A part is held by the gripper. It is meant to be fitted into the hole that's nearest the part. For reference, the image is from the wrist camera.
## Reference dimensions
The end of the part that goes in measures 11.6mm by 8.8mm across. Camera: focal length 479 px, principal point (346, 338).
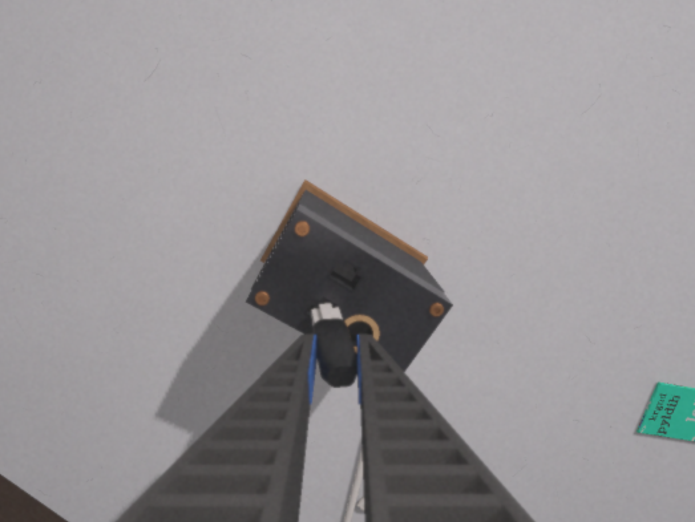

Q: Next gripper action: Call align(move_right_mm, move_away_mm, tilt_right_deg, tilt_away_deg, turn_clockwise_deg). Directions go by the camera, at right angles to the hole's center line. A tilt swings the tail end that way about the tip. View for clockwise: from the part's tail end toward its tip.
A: align(-1.2, 0.4, -8, -8, 32)
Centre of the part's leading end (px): (325, 315)
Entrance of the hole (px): (322, 313)
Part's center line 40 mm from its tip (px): (338, 365)
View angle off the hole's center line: 19 degrees
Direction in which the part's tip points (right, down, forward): [-0.16, -0.50, 0.85]
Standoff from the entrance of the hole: 3 mm
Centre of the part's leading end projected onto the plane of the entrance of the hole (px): (325, 312)
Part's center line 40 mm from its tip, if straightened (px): (324, 352)
